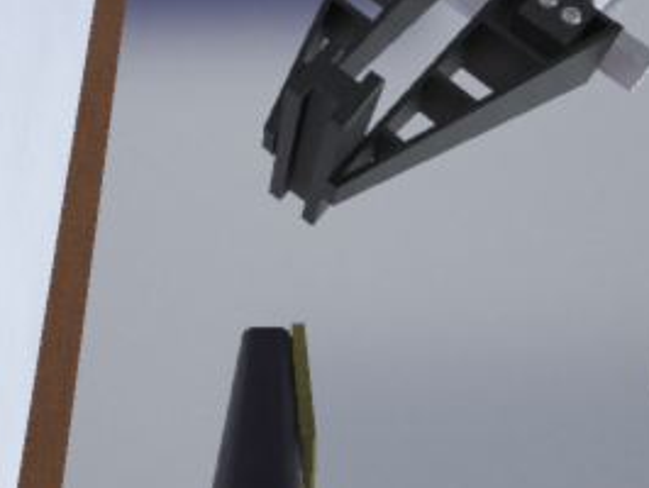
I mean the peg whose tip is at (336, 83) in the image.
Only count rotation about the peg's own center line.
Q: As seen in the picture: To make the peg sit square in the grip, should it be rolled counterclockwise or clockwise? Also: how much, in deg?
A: Clockwise, 4°

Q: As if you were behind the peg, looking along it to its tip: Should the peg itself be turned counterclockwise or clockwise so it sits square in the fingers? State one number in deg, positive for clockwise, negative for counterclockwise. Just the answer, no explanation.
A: -4
